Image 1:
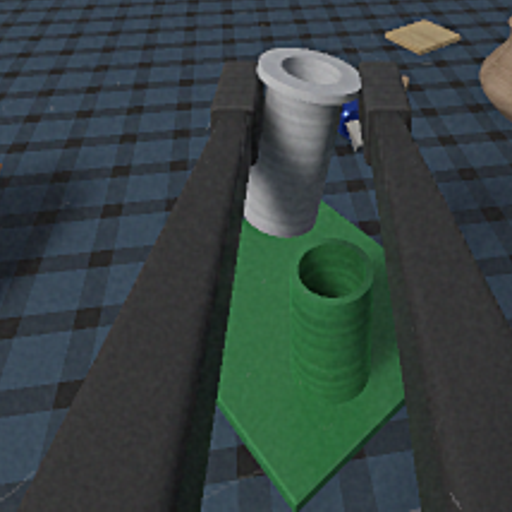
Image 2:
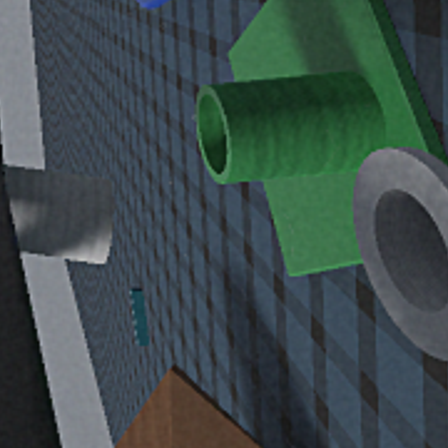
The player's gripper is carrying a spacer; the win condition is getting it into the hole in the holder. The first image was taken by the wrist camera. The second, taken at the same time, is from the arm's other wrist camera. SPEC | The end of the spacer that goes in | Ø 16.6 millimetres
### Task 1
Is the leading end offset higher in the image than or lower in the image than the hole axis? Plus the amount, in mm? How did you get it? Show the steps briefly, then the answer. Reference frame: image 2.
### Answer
Leading end at (105, 220), hole at (212, 133)
Gap along the axis ≈ 25.1 mm
Pushed straight in, it lands at (230, 209)
Its miss has a component of 77.7 px down in the image
Scale that way ≈ 5.03 px/mm
Offset = 77.7 / 5.03 = 15.4 mm
Final answer: lower, 15.4 mm
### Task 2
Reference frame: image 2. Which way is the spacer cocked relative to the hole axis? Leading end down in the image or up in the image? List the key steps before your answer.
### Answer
Leading end at (105, 220)
10 mm back along its center line: (56, 213)
If it were straight, that would be at (56, 225)
The difference has a component of 11.7 px up in the image
At about 5.16 px/mm, that's 11.7 / 5.16 = 2.3 mm
Its tail end leans asin(2.3 / 10) = 13° that way, so its leading end points down in the image
Final answer: down
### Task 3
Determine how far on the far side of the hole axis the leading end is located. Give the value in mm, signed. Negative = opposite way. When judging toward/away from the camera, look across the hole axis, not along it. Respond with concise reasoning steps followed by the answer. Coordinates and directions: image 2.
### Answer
Image 2: leading end at (105, 220), hole at (212, 133)
Image 1: leading end at (279, 211), hole at (331, 269)
Let g be the gap along the axis, d the offset away from image 2's camera, and s the offset downward in image 2
s ≈ 15.5 mm
In image 2 it looks 22.9 mm out along the axis: 0.95 g + 0.3 d - 0.02 s = 22.9
In image 1 it looks -11.7 mm across the axis (right is positive): -0.54 d - 0.84 s = -11.7
Solving: g = 25.2 mm, d = -2.4 mm
Final answer: -2.4
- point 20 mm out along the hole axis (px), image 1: (332, 200)
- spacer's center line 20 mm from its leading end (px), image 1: (298, 128)
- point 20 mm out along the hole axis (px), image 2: (117, 142)
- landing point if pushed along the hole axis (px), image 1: (280, 303)
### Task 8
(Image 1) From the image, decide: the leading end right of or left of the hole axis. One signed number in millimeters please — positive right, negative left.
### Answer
-12.2
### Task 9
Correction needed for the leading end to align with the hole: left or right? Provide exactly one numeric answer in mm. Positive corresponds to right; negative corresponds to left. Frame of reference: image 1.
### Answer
12.2
